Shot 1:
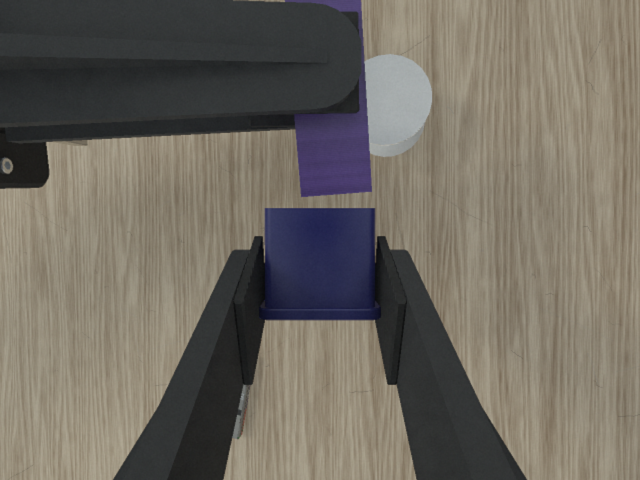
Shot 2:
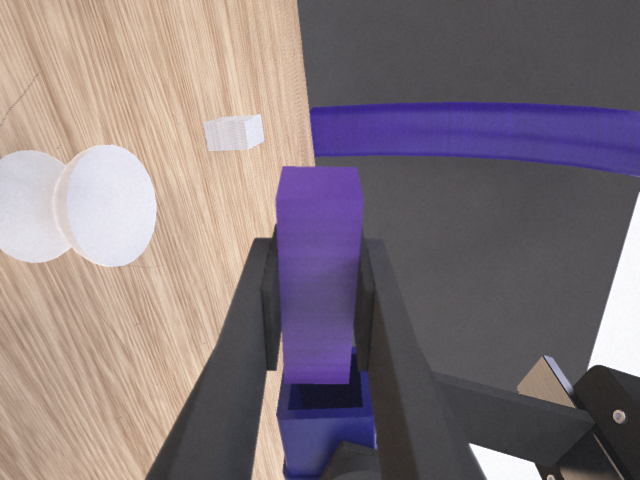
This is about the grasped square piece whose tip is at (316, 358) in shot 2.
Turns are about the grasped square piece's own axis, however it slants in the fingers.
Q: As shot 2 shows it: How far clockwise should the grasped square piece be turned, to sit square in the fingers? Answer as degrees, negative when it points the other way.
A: 0
